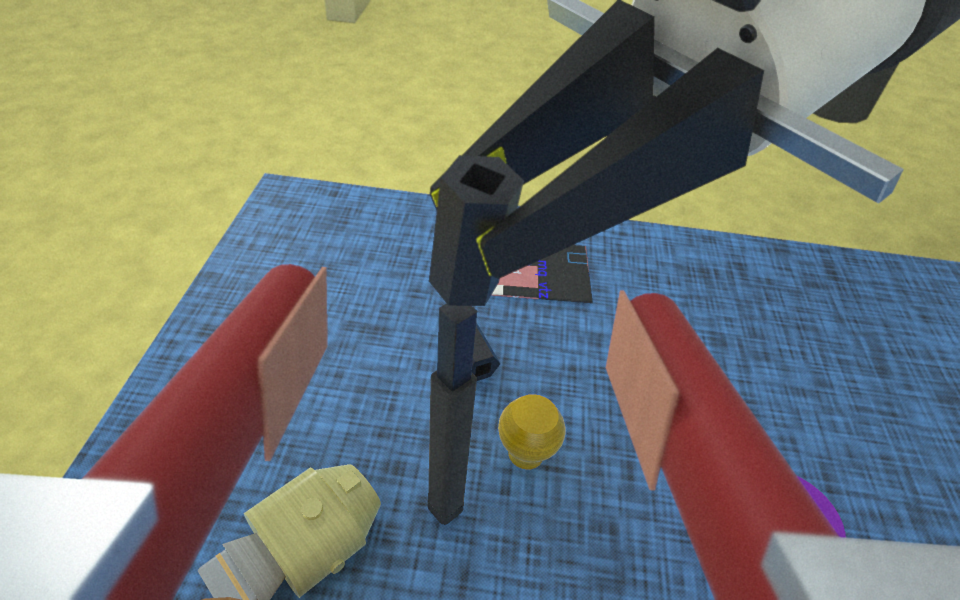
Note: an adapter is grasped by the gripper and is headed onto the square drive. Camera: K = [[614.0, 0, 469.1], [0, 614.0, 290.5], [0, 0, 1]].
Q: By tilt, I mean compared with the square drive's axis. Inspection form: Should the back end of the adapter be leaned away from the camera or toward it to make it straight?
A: The back end should be leaned 4° away from the camera.

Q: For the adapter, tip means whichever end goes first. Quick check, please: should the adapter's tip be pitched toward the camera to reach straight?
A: Yes

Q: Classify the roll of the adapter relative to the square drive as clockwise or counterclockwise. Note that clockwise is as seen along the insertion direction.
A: Counterclockwise

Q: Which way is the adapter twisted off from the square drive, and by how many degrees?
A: Counterclockwise, 24°

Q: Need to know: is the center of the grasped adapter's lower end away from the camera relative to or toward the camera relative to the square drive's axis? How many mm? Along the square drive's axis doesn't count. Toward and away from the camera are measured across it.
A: Away, 0.5 mm

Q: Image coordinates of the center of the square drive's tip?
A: (458, 309)

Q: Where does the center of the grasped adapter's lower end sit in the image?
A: (464, 282)

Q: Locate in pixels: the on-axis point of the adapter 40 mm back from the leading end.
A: (481, 185)

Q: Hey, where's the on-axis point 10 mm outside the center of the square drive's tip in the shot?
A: (459, 288)

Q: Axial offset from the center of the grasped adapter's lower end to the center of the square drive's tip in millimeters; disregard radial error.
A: 12.3 mm

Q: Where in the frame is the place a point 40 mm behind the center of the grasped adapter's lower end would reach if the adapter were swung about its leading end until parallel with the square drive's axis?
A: (471, 177)

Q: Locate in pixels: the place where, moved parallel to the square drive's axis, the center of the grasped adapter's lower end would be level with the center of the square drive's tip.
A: (462, 308)
